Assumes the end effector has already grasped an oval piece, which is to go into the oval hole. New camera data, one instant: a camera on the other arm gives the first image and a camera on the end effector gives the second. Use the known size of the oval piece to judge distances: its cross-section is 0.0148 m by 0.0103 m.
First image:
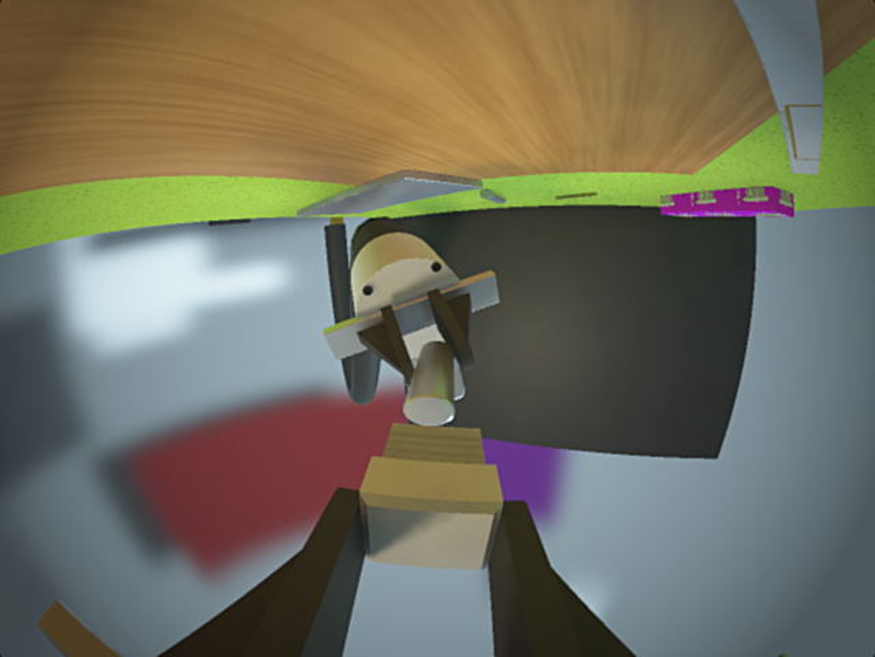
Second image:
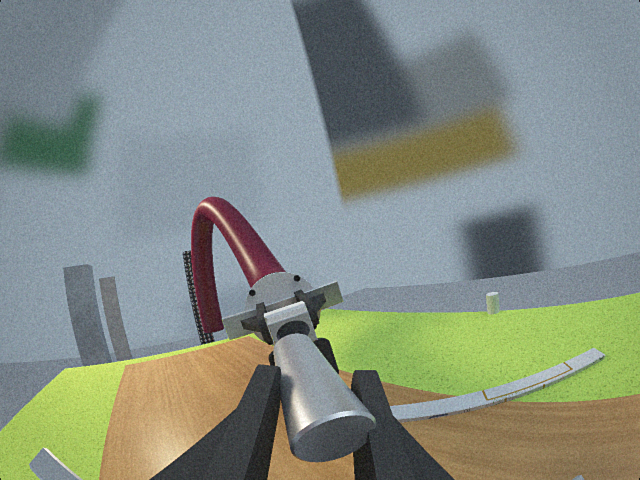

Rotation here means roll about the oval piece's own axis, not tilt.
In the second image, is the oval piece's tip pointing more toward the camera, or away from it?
Away
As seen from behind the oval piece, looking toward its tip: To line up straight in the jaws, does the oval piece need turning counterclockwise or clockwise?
Clockwise
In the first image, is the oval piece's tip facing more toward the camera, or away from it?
Toward
